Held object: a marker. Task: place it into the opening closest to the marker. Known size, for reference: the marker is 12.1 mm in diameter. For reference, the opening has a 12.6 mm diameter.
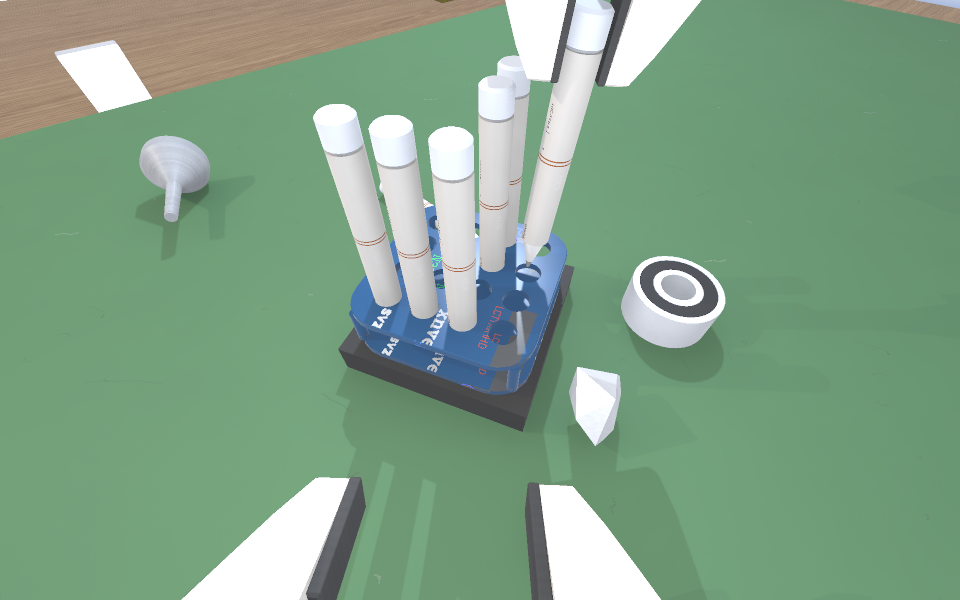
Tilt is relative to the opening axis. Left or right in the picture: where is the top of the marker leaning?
Right
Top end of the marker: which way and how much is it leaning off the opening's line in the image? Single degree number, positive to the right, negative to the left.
5°
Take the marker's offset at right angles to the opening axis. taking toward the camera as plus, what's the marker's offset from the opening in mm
-3.7 mm
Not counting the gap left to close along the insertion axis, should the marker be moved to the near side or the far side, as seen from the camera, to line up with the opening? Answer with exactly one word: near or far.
near
